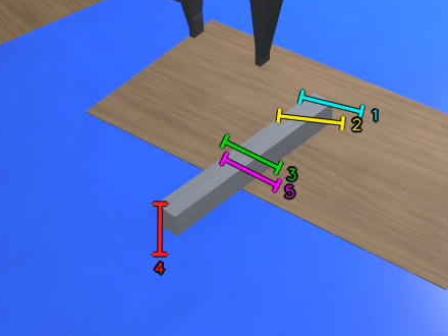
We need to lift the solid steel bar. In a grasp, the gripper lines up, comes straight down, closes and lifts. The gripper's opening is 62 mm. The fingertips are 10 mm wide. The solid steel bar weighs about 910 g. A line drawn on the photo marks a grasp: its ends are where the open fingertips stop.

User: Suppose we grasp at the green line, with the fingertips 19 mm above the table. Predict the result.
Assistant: It's held firmly, and lifts cleanly.
